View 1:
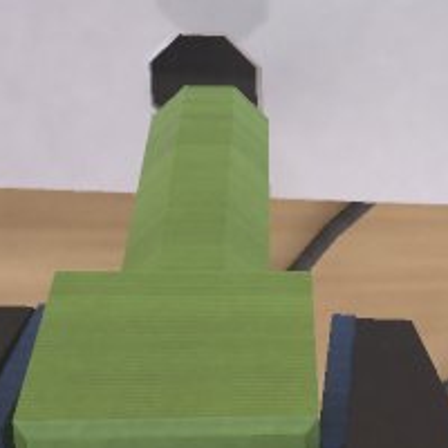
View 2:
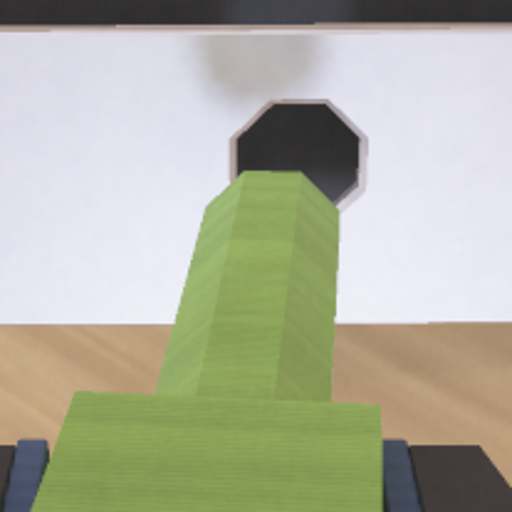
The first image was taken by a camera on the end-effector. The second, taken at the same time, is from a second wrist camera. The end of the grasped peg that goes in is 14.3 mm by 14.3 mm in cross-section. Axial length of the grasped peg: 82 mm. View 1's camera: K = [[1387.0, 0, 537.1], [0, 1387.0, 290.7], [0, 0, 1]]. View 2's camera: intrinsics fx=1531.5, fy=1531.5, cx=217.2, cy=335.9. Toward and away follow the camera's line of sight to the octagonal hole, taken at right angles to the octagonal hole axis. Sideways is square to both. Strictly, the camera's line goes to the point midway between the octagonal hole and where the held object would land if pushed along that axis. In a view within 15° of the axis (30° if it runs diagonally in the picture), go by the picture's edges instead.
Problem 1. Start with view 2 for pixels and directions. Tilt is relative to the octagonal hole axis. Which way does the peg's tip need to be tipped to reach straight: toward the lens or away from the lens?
Toward the lens, by 3°.
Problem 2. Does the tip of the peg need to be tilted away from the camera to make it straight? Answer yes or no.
no
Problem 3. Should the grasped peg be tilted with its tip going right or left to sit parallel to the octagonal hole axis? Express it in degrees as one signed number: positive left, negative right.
5
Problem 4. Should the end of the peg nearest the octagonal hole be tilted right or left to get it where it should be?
left
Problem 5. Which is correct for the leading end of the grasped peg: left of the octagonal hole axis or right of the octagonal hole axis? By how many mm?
3.6 mm left
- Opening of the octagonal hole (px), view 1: (202, 88)
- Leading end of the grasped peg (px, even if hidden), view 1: (211, 136)
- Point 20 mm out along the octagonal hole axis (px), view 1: (181, 137)
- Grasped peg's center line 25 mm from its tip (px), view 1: (203, 222)
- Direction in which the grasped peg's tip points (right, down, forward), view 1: [-0.17, -0.48, 0.86]
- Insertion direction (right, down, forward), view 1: [-0.08, -0.44, 0.89]
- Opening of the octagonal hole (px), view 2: (298, 165)
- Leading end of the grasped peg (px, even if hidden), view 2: (273, 230)
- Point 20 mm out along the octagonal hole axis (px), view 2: (307, 236)
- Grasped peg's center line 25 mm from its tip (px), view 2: (256, 333)
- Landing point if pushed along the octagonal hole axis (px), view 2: (267, 164)
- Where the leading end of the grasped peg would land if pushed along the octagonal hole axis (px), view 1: (229, 90)
